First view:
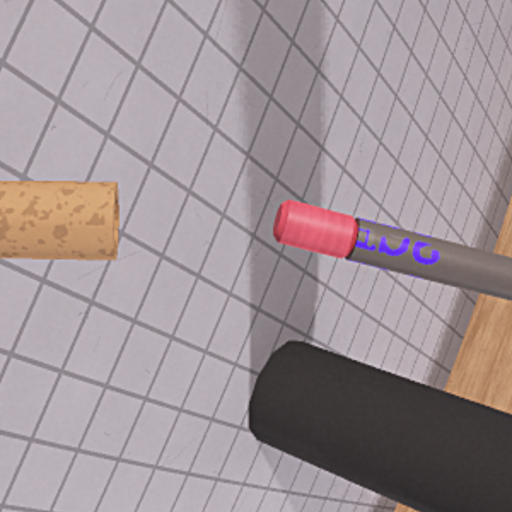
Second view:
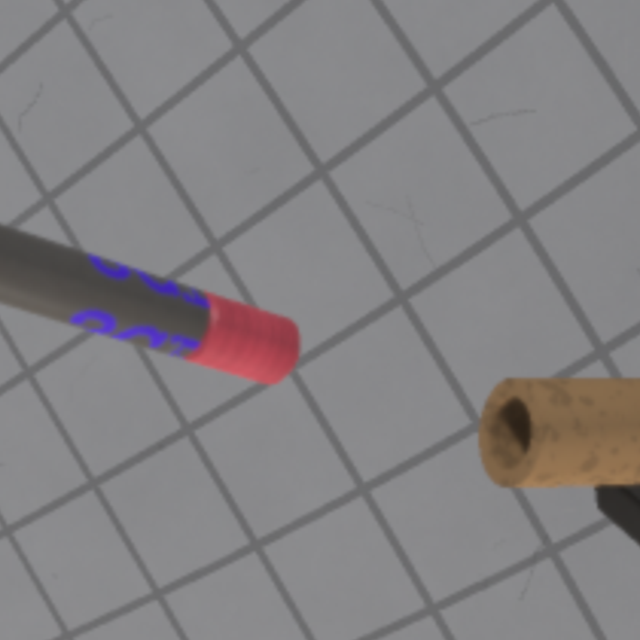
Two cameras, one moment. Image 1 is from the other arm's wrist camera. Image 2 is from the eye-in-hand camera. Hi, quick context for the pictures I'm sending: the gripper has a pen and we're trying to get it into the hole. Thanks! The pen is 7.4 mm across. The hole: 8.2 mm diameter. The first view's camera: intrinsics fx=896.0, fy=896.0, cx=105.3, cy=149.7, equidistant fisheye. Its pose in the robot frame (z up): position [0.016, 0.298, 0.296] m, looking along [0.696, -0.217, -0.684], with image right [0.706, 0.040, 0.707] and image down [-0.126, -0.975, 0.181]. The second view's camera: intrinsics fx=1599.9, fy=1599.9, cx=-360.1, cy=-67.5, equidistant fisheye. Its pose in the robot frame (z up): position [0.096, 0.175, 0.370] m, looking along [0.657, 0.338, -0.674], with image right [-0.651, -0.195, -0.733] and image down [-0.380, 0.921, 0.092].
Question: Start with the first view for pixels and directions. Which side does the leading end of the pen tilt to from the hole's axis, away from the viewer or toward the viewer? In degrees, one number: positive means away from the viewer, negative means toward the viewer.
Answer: -3
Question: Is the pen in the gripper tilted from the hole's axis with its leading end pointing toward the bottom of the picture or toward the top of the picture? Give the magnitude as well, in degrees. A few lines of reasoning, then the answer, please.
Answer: Leading end at [277, 219]
30 mm back along its center line: [441, 261]
If it were straight, that would be at [449, 218]
The difference has a component of 42.9 px toward the bottom of the picture
At about 5.85 px/mm, that's 42.9 / 5.85 = 7.3 mm
Its tail end leans asin(7.3 / 30) = 14° that way, so its leading end points toward the top of the picture
=> 14° up
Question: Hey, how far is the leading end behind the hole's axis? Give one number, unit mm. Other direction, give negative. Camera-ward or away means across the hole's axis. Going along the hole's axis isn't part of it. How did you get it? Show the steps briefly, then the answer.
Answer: The first view: leading end at [277, 219], hole at [116, 221]
The second view: leading end at [284, 353], hole at [509, 432]
Let g be the gap along the axis, d the offset away from the first view's camera, and s the offset downward in the first view
s ≈ -0.4 mm
In the first view it looks 26.8 mm out along the axis: 1.0 g + 0.07 d = 26.8
In the second view it looks -8.4 mm across the axis (down is positive): -0.8 d - 0.6 s = -8.4
Solving: g = 26.0 mm, d = 10.8 mm
=> 10.8
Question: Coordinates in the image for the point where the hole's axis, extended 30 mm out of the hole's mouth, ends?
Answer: [309, 221]
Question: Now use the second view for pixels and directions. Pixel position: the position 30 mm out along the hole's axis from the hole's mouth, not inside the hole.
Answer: [278, 430]
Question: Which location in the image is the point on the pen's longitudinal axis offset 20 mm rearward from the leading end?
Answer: [136, 307]
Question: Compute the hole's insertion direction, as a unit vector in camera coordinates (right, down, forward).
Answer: [0.99, 0.13, 0.07]
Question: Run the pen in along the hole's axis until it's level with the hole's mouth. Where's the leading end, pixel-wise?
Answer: [478, 359]
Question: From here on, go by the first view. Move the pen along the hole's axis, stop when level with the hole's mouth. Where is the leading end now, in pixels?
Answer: [121, 218]
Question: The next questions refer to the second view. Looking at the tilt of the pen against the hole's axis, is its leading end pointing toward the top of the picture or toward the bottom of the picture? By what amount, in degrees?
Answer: 11° down
